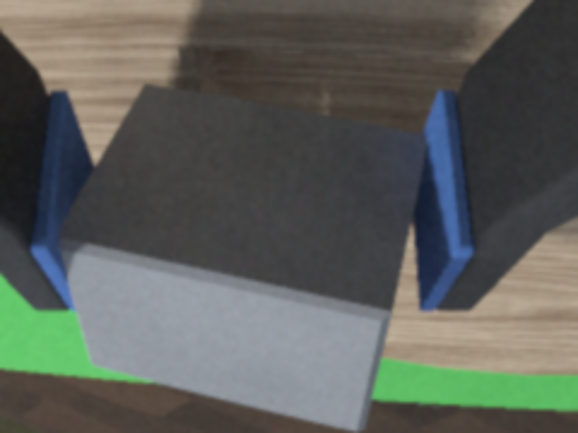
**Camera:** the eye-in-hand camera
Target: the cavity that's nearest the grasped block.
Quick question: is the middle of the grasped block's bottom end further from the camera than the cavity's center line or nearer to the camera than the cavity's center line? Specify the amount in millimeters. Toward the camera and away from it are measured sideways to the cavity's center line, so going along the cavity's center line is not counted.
Further, 0.3 mm

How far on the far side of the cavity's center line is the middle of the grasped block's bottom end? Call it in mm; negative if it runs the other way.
+0.3
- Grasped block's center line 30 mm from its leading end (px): [224, 327]
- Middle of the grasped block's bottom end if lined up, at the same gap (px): [349, 179]

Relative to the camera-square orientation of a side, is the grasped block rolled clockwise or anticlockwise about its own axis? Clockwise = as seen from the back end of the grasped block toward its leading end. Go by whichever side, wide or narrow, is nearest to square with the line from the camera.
Anticlockwise
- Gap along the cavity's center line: 7.0 mm

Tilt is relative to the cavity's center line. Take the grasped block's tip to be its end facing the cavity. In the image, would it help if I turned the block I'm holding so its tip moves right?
No

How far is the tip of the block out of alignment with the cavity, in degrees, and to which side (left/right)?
10 degrees, right
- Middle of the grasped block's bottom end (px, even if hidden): [281, 174]
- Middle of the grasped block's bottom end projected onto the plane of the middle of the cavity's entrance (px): [285, 142]

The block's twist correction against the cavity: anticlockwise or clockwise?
The twist correction is anticlockwise.

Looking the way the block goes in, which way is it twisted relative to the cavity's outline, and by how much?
Clockwise, 2°

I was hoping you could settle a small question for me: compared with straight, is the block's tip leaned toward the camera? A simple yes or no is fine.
No

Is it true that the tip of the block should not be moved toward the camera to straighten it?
No

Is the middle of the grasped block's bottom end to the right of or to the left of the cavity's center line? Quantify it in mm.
Left, 10.5 mm

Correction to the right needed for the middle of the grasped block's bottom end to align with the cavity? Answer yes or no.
Yes
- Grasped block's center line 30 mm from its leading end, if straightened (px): [261, 341]
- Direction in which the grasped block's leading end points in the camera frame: [0.27, -0.76, 0.59]
